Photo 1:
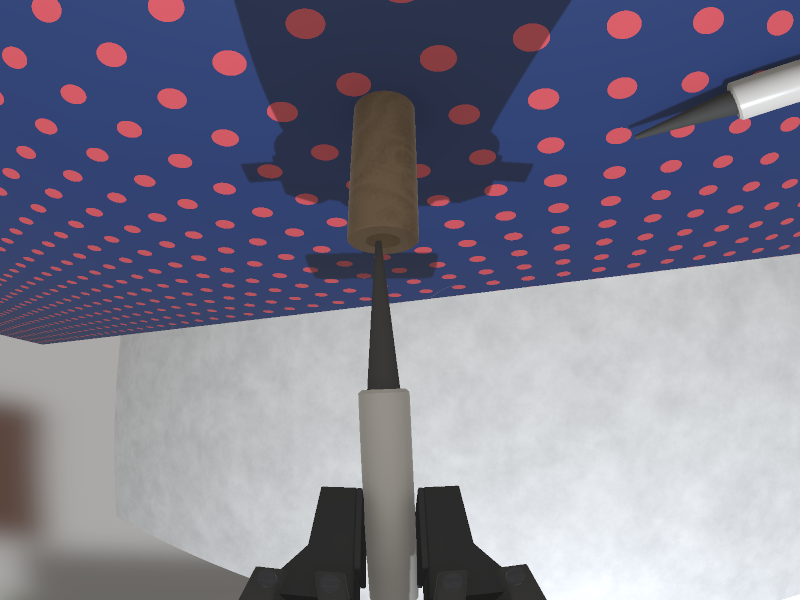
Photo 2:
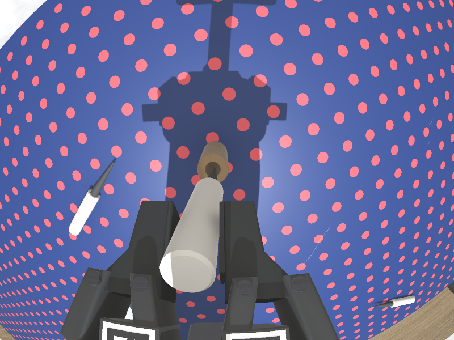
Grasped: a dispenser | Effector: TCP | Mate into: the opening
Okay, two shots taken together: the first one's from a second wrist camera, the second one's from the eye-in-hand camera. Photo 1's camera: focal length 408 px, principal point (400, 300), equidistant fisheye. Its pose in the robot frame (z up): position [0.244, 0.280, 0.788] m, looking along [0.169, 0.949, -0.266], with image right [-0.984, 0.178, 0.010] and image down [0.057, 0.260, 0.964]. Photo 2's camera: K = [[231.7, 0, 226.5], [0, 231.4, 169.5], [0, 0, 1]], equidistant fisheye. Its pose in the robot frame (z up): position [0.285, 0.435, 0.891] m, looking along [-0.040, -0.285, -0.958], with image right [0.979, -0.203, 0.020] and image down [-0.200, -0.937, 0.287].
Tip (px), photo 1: (378, 241)
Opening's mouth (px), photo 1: (383, 241)
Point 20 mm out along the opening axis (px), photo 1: (382, 304)
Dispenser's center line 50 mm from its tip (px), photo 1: (384, 410)
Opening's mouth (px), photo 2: (212, 169)
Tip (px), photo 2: (214, 169)
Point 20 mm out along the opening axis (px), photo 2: (211, 178)
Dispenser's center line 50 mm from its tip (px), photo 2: (207, 194)
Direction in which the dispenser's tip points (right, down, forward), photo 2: [0.02, -0.24, 0.97]
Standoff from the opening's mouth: 0.2 mm
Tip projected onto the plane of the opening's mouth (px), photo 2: (214, 169)
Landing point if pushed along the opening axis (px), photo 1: (378, 241)
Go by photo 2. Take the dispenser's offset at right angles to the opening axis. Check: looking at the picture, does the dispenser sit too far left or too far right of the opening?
Too far right
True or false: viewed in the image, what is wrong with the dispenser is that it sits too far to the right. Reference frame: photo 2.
True
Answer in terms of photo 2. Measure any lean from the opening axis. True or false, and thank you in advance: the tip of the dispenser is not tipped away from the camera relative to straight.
False
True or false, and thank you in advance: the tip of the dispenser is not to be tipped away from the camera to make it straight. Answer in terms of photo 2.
True
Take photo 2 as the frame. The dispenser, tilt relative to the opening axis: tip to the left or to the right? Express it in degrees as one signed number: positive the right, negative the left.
2
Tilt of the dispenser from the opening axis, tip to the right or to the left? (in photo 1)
Left
